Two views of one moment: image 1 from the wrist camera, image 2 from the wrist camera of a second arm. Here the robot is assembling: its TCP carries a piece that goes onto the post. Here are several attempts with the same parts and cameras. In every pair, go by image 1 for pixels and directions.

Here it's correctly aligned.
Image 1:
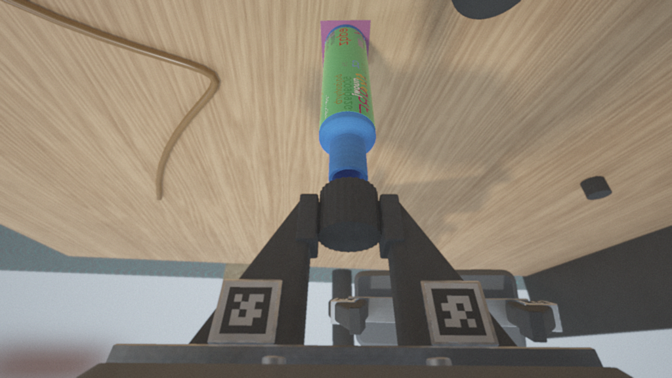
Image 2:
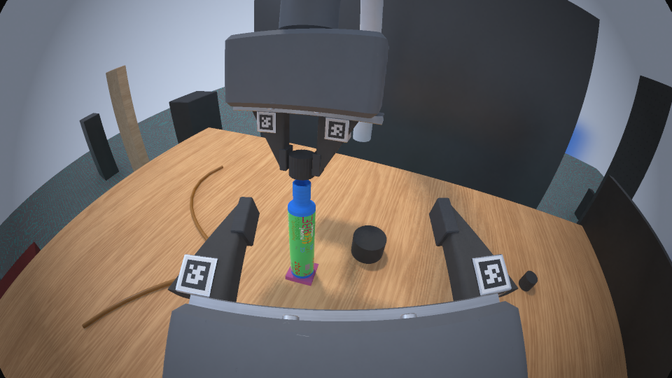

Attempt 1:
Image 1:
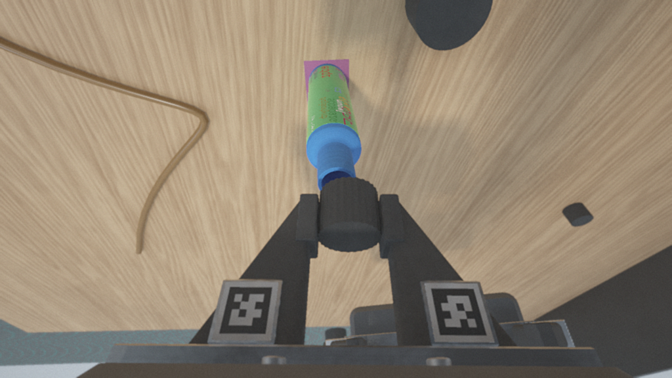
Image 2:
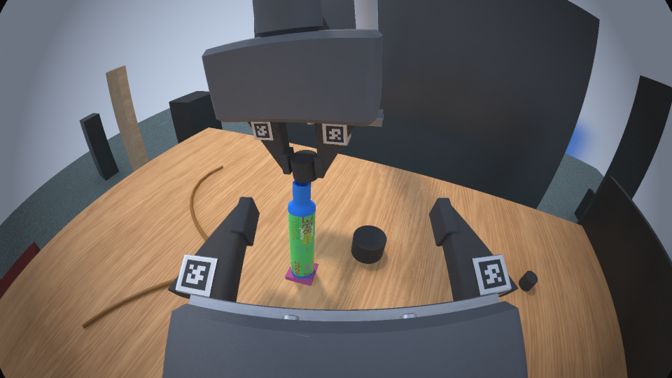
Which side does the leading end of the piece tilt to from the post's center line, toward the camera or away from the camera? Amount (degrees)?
toward, 11 deg

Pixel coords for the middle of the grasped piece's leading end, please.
(348, 195)

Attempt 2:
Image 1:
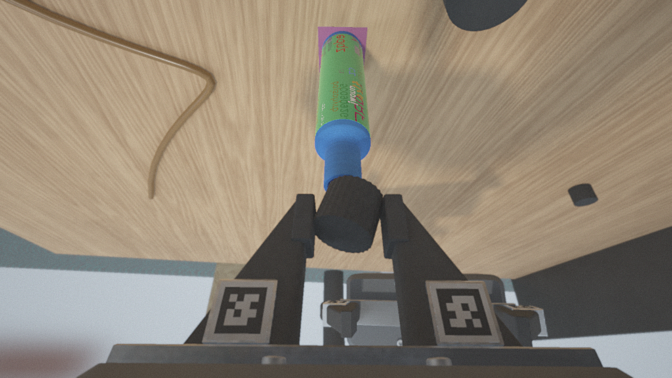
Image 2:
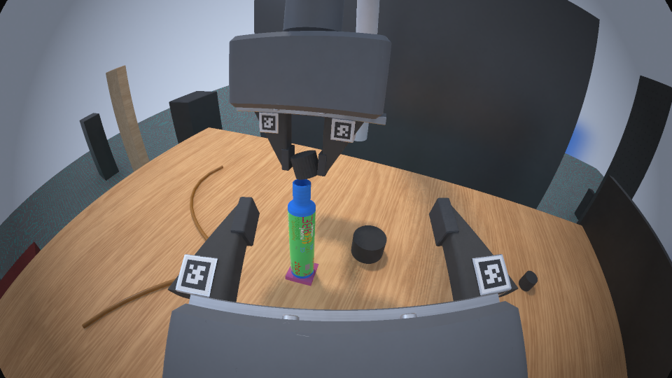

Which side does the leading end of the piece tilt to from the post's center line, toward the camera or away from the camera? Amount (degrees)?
away, 4 deg

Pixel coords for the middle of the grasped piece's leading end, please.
(355, 196)

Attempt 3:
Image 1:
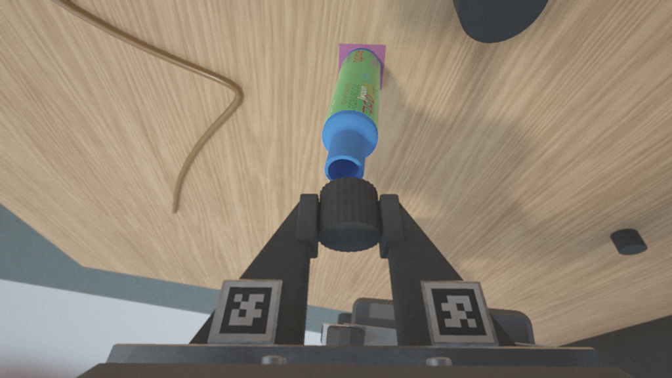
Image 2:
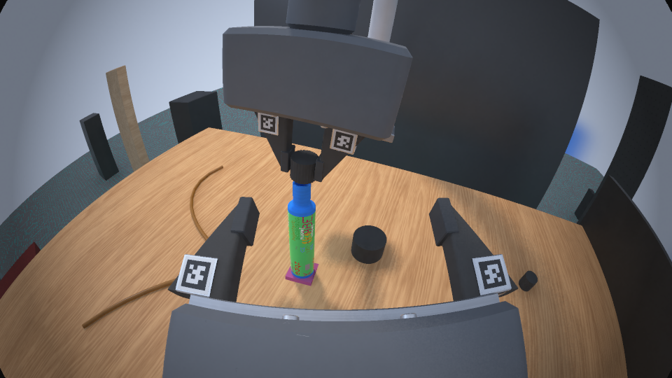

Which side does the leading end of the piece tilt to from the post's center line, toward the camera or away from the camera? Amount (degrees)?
toward, 9 deg

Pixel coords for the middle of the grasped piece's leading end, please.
(348, 195)

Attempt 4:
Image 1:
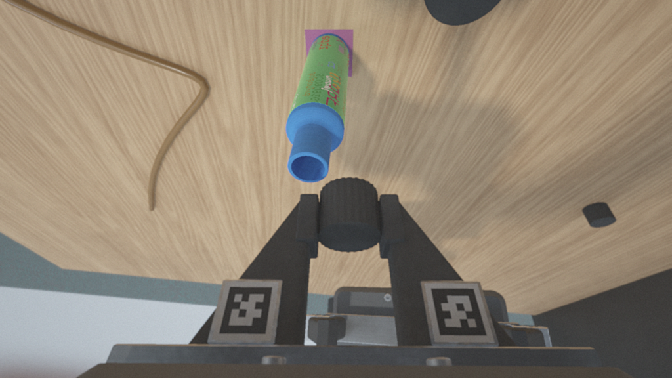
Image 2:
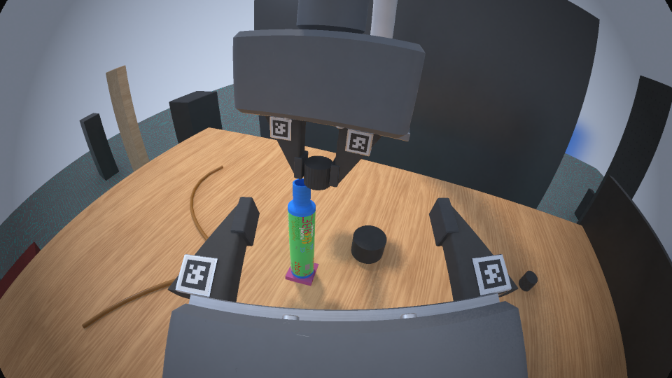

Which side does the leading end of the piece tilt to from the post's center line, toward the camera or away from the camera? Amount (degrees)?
toward, 6 deg

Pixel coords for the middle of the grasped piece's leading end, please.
(348, 195)
